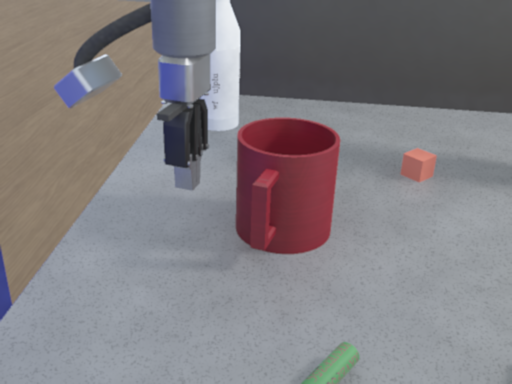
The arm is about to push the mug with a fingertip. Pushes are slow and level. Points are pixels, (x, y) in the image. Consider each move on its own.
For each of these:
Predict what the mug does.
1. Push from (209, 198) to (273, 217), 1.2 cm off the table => It slides along with almost no turn.
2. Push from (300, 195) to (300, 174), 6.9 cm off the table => It slides, and turns counterclockwise by about 15° (seen from above).
